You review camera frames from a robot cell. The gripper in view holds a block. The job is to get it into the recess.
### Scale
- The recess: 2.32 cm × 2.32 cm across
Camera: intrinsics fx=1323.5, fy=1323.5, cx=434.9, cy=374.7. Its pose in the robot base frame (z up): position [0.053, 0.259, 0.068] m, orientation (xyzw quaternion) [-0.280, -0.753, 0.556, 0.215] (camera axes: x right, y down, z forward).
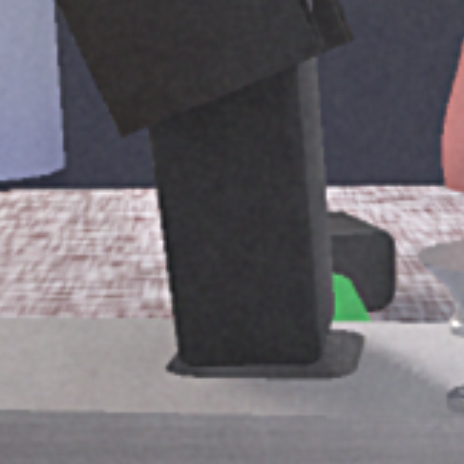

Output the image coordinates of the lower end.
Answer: [260, 338]

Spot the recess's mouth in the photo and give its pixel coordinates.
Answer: [269, 351]

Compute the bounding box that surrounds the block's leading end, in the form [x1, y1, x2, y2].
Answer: [183, 313, 331, 366]

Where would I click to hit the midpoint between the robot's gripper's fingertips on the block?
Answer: [247, 84]

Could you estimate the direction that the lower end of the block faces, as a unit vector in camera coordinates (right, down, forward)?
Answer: [0.04, 0.90, 0.43]

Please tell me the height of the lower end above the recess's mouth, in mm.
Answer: 1.7

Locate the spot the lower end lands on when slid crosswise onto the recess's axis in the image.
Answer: [269, 339]

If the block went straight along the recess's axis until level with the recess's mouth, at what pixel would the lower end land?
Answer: [261, 351]

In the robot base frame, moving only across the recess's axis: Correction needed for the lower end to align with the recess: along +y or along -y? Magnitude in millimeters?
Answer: 0.8 mm +y

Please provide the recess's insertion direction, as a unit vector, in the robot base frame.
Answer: [0.00, 0.00, -1.00]

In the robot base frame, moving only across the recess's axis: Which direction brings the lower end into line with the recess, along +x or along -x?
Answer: -x

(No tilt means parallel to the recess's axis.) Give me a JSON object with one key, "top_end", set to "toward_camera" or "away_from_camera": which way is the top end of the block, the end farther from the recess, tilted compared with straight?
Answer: {"top_end": "toward_camera"}

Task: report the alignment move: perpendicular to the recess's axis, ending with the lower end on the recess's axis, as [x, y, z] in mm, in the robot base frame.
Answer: [-0.8, 0.8, 0.0]

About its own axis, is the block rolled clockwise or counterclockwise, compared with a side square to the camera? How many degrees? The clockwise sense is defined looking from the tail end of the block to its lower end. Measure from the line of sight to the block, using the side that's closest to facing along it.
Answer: 12.0° clockwise

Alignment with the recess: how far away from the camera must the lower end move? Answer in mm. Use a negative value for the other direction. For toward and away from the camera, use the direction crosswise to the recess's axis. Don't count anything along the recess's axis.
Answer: -0.2

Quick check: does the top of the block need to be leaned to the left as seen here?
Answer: No.

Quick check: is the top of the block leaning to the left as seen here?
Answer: Yes.
